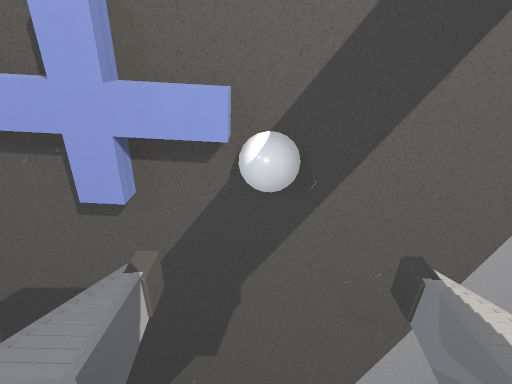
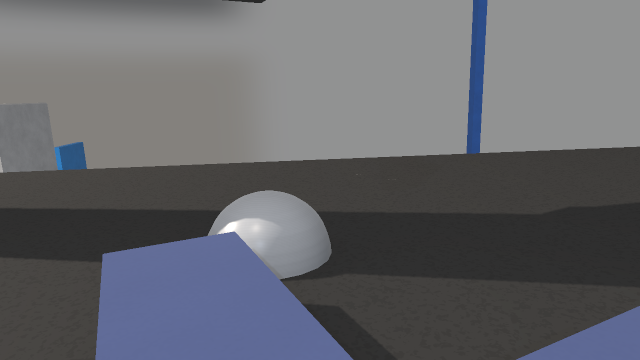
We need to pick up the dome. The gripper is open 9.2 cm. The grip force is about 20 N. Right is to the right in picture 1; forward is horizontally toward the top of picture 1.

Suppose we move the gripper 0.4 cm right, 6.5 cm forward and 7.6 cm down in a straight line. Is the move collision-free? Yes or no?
No
